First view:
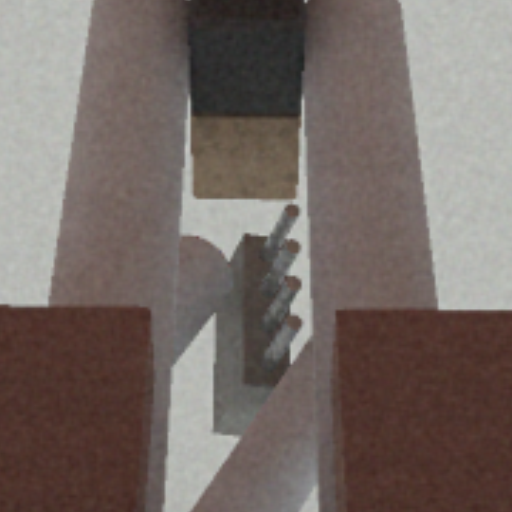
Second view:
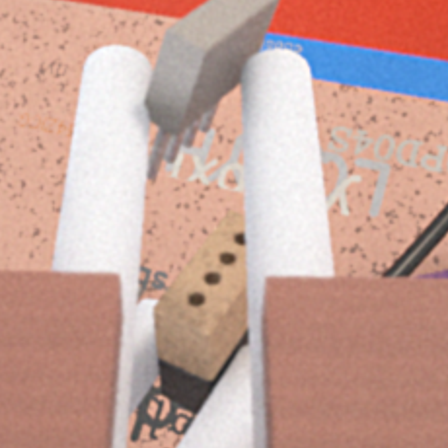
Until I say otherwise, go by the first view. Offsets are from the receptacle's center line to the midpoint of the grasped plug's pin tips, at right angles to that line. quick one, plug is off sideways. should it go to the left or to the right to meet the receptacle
to the left
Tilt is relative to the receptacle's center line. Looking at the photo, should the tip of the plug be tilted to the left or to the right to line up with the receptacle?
To the left.
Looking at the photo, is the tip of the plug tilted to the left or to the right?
To the right.
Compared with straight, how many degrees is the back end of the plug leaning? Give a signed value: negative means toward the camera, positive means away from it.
+8°
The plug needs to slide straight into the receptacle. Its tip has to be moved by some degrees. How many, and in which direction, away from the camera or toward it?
8 degrees, away from the camera.
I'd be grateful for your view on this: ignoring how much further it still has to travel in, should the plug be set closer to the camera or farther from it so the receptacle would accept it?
farther
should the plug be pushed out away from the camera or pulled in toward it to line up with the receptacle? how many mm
pushed out away from the camera, 1 mm
